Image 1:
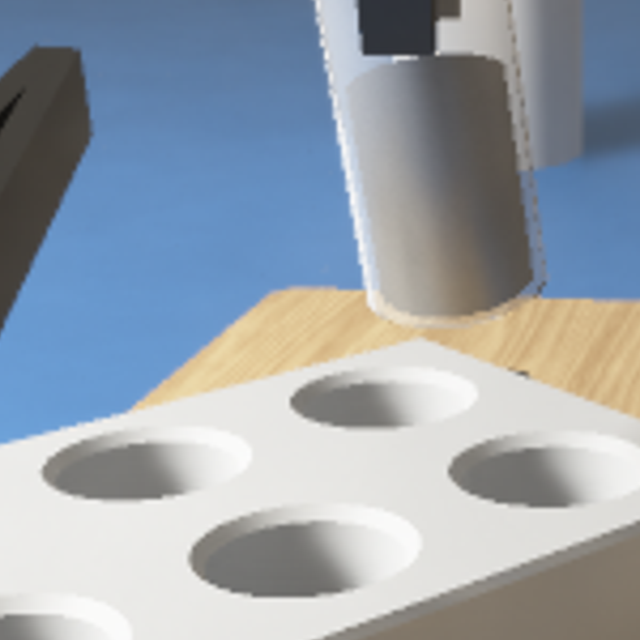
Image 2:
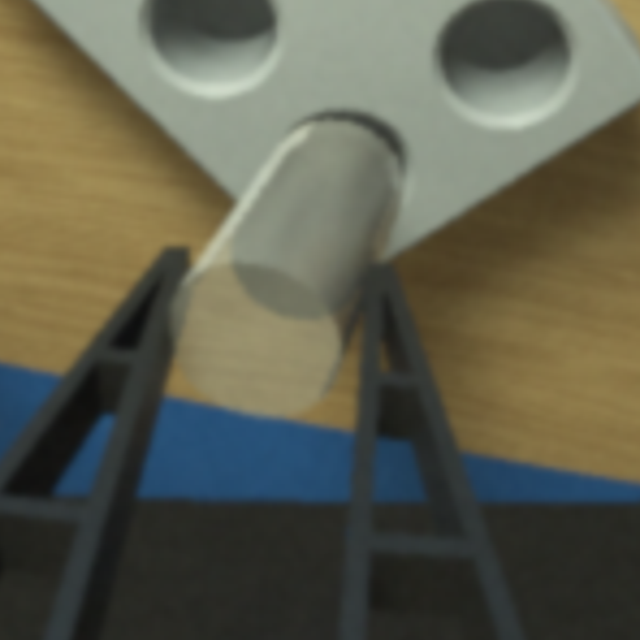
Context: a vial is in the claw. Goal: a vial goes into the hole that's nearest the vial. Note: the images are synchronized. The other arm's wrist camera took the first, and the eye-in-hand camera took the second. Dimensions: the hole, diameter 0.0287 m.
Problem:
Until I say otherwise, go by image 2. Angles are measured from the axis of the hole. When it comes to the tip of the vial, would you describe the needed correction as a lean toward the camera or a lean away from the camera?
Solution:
Toward
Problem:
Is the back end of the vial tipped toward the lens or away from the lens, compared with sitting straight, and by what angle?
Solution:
Toward the lens, 5.3°
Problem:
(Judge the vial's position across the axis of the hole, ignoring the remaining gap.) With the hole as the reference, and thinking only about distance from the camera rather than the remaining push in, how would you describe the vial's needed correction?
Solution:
Further from the camera
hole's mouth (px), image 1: (551, 467)
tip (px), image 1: (458, 292)
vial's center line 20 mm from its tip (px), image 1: (440, 172)
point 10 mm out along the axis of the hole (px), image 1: (551, 407)
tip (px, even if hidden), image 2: (337, 182)
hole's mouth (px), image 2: (344, 172)
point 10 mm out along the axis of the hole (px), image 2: (342, 194)
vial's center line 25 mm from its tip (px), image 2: (308, 236)
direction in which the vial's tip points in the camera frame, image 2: [0.20, -0.53, 0.82]
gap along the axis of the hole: 0.029 m
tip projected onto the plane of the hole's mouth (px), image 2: (346, 118)
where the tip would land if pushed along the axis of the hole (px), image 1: (463, 468)
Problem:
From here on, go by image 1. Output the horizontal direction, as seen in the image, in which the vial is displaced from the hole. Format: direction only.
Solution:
left
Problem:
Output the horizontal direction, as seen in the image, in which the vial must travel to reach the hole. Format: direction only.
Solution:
right
